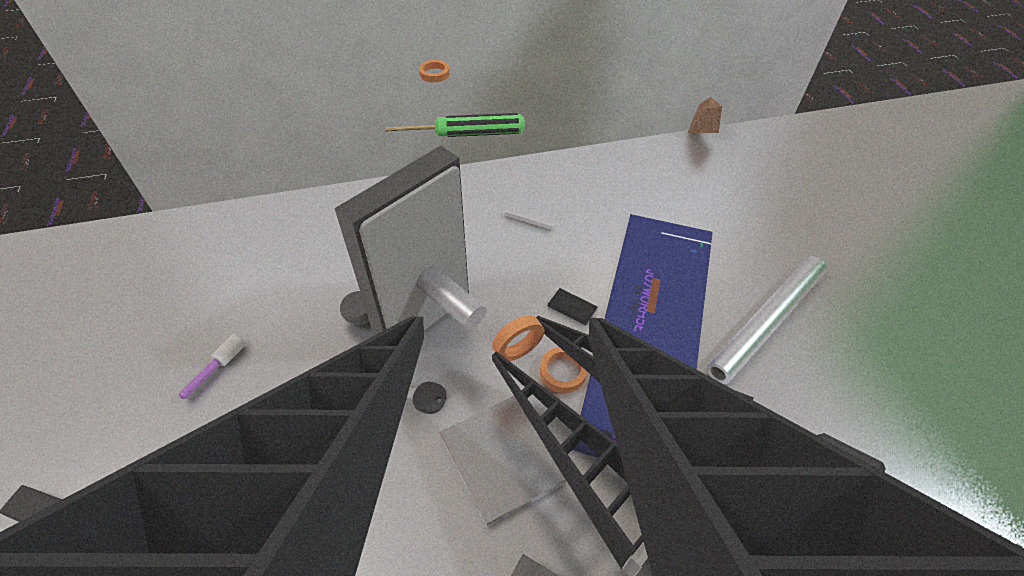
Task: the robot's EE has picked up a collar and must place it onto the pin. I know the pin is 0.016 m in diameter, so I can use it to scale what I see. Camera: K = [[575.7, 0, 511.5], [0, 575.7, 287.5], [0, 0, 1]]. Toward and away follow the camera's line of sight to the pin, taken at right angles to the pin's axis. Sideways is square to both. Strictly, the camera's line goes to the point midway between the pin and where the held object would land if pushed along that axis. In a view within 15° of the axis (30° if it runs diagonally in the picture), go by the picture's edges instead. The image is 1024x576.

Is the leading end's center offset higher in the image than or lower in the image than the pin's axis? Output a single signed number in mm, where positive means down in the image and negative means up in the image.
-6.9
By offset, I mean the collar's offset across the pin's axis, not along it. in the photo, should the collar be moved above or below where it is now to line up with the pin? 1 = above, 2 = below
2
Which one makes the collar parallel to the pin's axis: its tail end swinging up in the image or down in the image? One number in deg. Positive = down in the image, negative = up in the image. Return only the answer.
-13.7
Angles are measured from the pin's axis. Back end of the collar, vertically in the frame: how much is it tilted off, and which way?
13.7°, down
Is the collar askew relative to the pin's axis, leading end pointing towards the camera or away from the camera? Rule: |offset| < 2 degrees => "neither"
away
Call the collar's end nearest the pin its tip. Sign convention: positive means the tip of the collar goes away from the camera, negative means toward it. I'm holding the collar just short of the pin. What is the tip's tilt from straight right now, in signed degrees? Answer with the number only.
6.1
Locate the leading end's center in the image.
(515, 333)
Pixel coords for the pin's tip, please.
(476, 318)
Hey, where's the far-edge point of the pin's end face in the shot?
(480, 321)
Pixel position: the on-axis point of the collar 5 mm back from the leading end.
(519, 340)
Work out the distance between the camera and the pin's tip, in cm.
32.4 cm
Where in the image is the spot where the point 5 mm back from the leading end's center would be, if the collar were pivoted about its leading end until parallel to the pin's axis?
(521, 339)
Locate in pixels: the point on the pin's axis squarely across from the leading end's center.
(506, 343)
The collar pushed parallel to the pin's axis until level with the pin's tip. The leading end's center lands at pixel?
(484, 309)
